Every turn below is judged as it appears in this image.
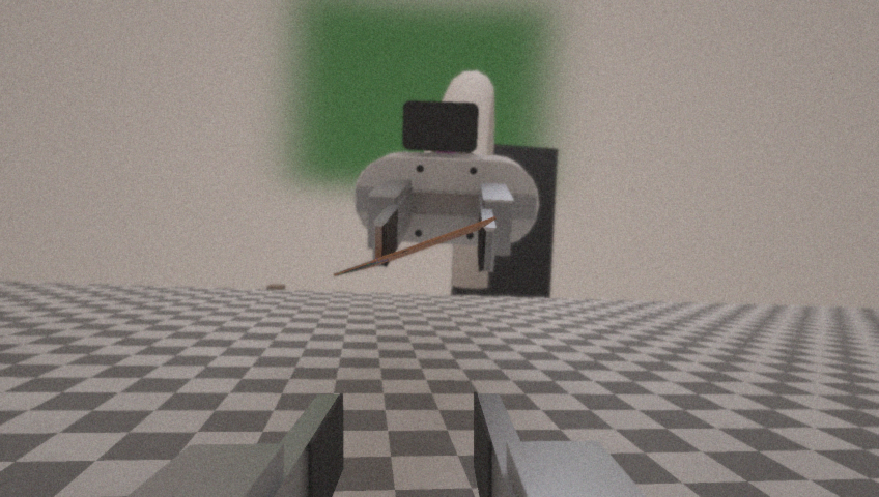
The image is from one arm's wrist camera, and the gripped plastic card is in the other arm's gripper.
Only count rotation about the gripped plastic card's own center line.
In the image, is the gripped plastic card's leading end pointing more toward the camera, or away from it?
Toward
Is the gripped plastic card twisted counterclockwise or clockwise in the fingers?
Counterclockwise
